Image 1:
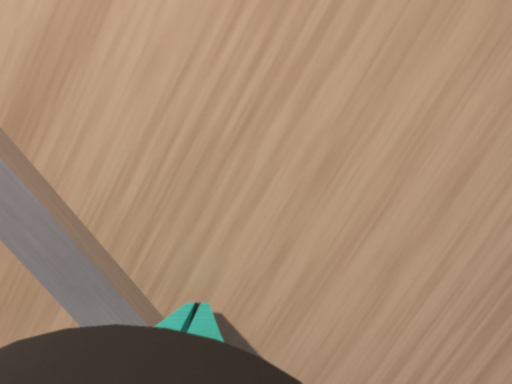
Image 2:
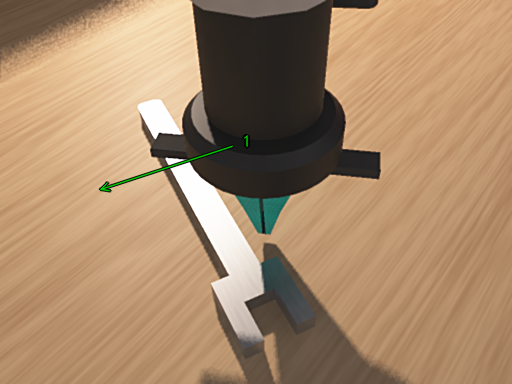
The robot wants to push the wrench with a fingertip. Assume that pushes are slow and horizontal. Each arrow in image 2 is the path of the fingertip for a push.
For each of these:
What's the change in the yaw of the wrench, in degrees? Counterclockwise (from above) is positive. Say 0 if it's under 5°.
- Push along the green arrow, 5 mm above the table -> 34
